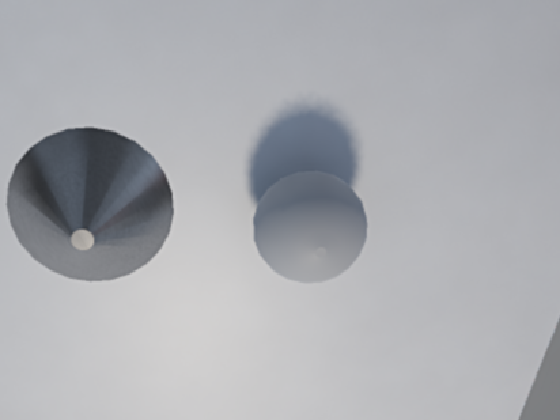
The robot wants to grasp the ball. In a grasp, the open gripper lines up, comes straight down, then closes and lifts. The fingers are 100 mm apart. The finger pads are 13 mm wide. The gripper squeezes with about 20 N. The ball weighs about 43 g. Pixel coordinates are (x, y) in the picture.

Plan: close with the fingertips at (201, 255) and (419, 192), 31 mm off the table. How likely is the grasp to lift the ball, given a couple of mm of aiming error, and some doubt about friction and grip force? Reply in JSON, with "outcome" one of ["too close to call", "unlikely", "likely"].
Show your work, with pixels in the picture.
Way in: clear.
The fingers overlap it by 20 mm from their tips.
Width at the pads: 49 mm
Once gripped, the pads press on it about 10° from head-on.
Weight: about 43 g
Center of mass: (309, 227), 4 mm horizontally from the middle of where it's gripped
The pads can hold that.
Answer: {"outcome": "likely"}
